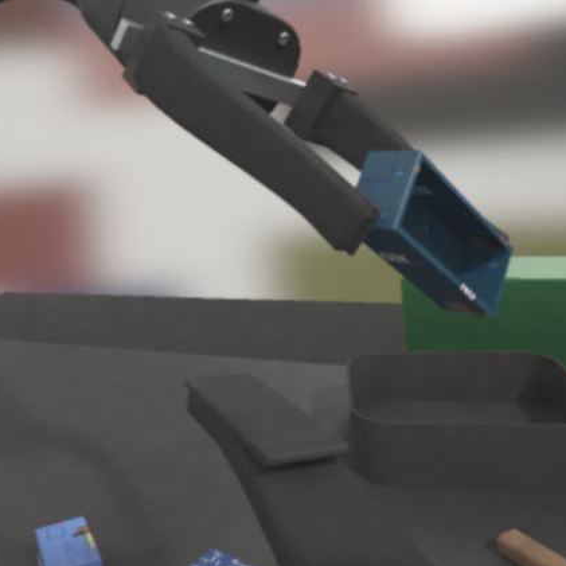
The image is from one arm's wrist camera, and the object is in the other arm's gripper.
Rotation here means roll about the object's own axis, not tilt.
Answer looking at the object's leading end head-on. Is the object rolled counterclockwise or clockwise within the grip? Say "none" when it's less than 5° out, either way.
clockwise
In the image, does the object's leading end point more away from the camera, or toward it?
toward
